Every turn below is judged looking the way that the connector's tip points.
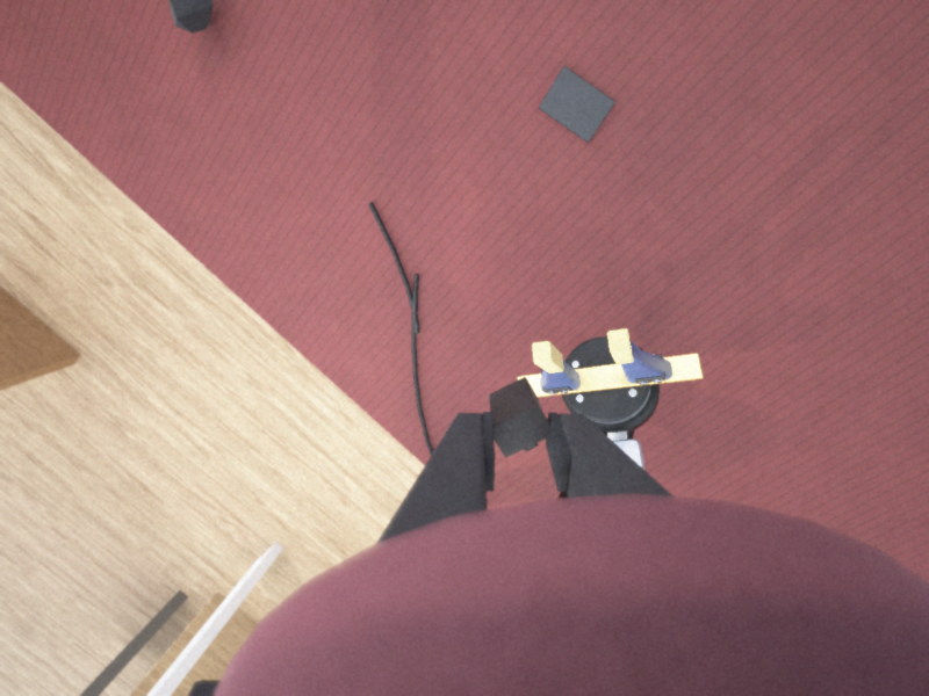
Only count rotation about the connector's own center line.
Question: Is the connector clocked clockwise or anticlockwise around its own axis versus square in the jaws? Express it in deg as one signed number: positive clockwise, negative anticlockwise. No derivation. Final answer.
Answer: -30
